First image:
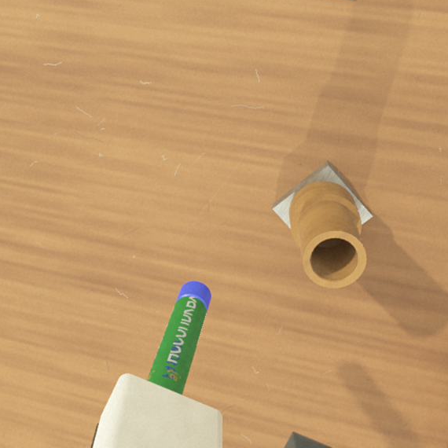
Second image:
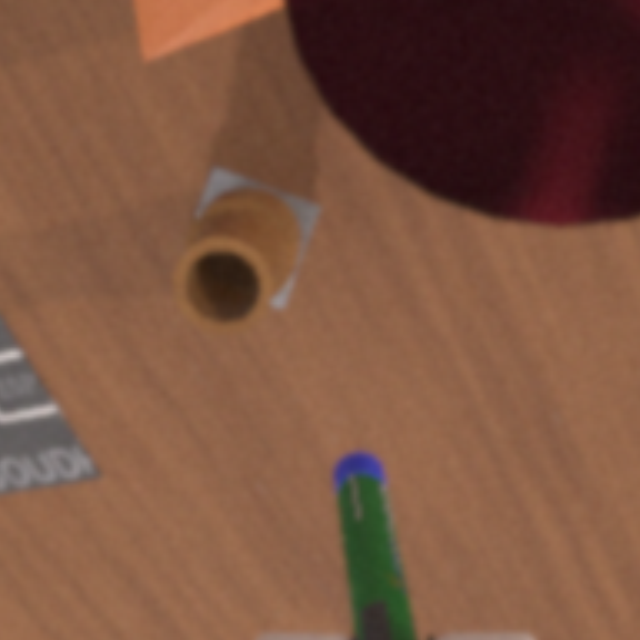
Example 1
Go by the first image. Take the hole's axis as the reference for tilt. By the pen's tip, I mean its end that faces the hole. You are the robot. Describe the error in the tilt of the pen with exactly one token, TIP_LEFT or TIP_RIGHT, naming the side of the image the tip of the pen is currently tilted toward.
TIP_RIGHT
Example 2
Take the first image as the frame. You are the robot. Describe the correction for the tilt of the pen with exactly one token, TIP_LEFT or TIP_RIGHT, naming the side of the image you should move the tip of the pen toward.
TIP_LEFT
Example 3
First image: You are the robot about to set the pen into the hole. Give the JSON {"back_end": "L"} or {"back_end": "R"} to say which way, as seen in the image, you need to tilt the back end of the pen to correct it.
{"back_end": "R"}
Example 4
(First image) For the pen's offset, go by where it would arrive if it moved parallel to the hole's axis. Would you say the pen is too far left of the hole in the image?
Yes
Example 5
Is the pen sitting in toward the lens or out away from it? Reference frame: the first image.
out
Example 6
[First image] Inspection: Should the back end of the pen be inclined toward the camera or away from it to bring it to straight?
The back end should be inclined 3° toward the camera.
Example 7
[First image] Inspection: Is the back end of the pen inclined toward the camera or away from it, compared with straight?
The back end is inclined 3° away from the camera.
